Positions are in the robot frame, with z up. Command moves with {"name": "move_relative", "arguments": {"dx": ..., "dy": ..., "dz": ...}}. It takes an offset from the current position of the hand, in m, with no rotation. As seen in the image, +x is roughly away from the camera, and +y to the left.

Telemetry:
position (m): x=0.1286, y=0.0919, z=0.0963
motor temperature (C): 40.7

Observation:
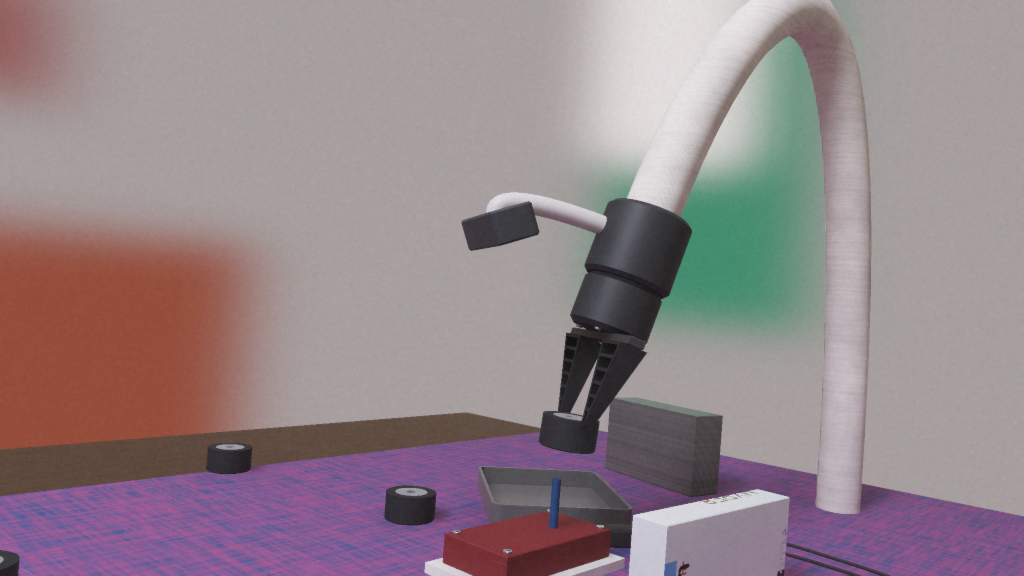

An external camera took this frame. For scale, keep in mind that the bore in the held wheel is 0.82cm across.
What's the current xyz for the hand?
x=0.1286, y=0.0919, z=0.0963
